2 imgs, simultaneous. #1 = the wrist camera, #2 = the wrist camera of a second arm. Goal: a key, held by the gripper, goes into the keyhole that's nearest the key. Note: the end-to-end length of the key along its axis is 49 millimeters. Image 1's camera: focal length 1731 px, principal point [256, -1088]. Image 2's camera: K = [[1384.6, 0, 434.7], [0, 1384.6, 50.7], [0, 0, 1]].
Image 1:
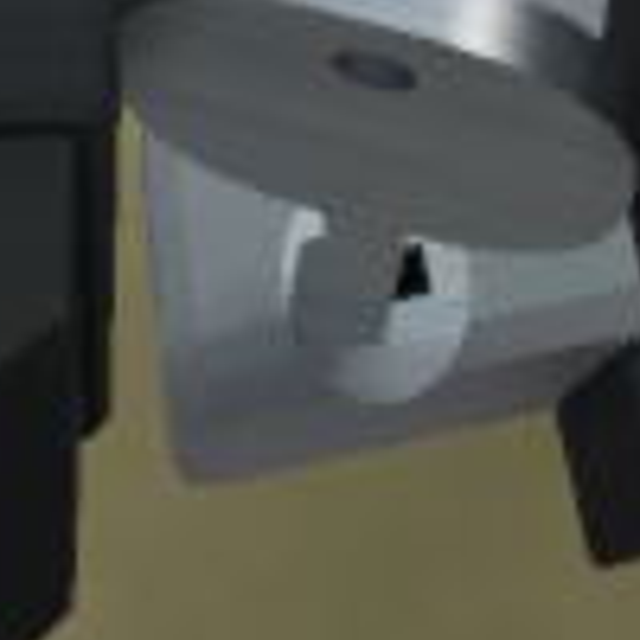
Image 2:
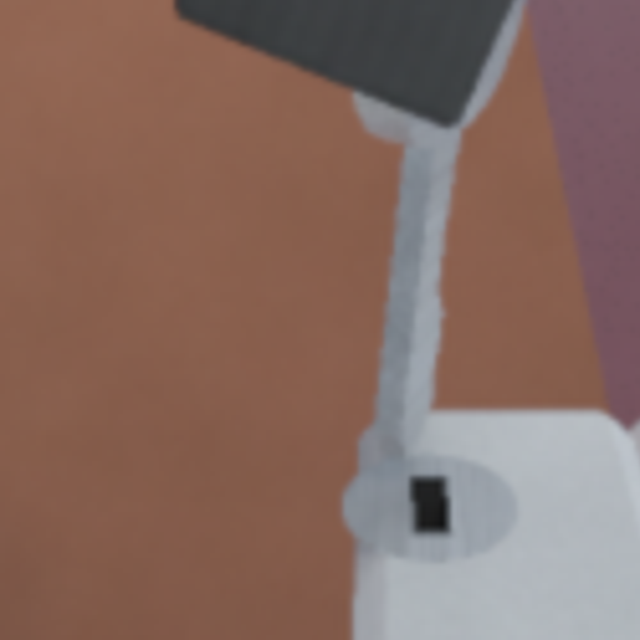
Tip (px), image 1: [334, 324]
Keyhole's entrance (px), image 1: [375, 279]
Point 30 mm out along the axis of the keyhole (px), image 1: [421, 157]
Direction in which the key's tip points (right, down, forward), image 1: [-0.02, 0.79, 0.61]
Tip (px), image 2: [399, 450]
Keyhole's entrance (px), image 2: [430, 505]
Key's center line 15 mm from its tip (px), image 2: [422, 256]
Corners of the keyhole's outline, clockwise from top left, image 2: [409, 476], [447, 476], [452, 536], [411, 536]
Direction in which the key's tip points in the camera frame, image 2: [-0.11, 0.95, 0.29]
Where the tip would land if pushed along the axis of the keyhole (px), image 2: [399, 477]
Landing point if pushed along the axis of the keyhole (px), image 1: [332, 331]
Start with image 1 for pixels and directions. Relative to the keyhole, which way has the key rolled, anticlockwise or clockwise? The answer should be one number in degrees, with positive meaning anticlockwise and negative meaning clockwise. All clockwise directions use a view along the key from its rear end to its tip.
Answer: -23
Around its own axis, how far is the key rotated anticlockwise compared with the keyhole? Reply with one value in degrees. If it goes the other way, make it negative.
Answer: -23
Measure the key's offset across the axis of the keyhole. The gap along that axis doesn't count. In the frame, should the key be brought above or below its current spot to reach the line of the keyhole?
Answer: Above
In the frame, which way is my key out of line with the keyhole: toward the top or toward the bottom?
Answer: bottom
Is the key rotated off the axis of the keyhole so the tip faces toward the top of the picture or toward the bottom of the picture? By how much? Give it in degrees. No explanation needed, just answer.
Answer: 5 deg down
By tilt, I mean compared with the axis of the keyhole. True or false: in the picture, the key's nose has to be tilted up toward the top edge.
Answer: True
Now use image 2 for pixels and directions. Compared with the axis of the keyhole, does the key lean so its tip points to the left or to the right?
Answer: Left
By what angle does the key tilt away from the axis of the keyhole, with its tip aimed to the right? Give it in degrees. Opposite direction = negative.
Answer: -5
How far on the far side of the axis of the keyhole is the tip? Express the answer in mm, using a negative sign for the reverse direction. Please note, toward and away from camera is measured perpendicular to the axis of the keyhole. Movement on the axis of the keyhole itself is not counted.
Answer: 3.1
